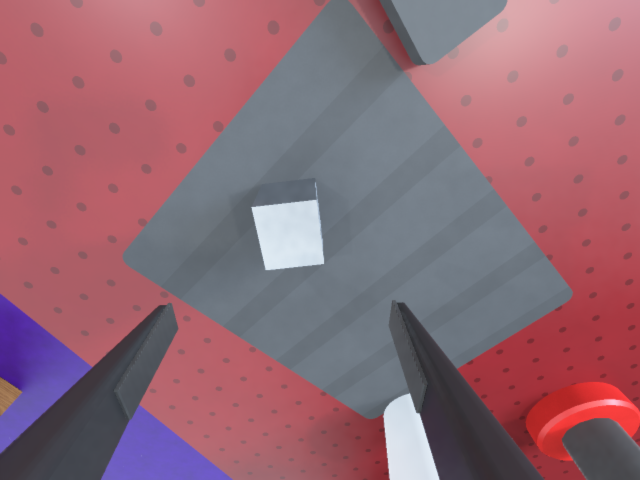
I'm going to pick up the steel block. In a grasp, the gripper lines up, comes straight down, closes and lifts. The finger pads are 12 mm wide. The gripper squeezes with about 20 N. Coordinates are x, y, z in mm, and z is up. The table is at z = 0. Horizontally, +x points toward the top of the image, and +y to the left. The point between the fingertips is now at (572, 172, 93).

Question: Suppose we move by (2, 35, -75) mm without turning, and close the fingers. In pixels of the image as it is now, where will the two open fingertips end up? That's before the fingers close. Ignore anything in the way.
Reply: (162, 224) and (301, 223)

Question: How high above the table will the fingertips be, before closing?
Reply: 18 mm

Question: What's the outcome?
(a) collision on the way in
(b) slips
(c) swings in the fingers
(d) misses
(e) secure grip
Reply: a

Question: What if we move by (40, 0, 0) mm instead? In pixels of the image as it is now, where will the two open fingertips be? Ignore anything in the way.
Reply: (148, 216) and (403, 215)

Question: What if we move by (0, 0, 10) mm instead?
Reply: (164, 335) and (396, 331)
